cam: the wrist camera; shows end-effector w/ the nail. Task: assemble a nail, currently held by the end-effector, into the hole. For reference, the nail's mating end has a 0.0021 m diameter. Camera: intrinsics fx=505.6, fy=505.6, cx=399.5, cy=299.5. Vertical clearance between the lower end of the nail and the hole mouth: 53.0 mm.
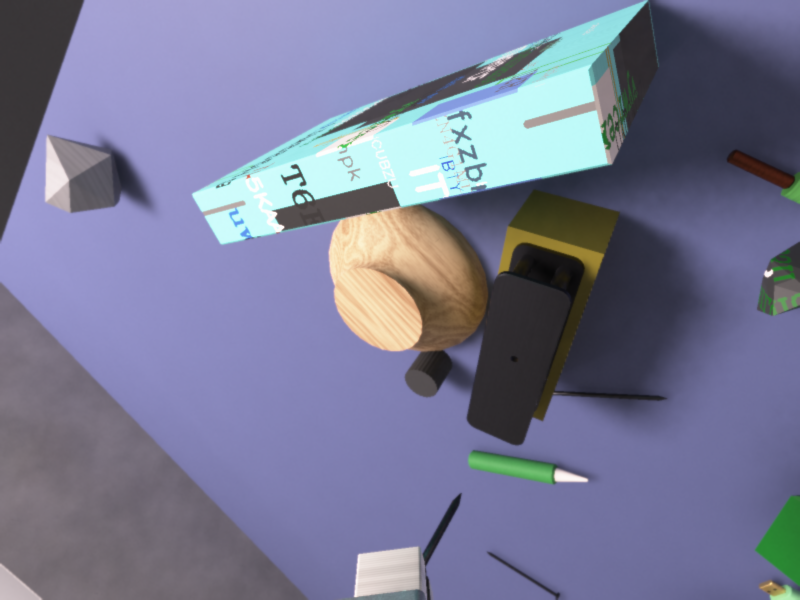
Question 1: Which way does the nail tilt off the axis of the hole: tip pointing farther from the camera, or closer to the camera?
Closer

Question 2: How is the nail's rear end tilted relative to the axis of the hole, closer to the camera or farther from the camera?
Farther

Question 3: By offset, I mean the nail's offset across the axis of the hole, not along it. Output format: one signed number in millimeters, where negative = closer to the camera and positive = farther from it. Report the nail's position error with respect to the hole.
-0.9

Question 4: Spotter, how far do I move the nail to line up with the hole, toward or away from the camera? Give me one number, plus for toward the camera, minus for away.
-0.9 mm

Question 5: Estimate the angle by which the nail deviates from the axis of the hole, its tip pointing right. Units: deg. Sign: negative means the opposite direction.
3

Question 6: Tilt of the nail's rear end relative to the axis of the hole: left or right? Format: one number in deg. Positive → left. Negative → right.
3

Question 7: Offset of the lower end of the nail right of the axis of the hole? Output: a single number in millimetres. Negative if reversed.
2.8

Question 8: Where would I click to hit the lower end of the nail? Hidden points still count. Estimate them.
(461, 493)

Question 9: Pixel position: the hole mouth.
(514, 359)

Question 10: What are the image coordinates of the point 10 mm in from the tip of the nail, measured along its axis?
(442, 526)

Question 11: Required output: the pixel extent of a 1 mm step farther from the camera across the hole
2.1

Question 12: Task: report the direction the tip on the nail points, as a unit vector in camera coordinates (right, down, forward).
[0.52, -0.56, 0.64]

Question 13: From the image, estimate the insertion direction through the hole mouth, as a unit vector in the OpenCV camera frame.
[0.47, -0.55, 0.69]

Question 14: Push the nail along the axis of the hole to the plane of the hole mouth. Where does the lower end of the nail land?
(523, 361)
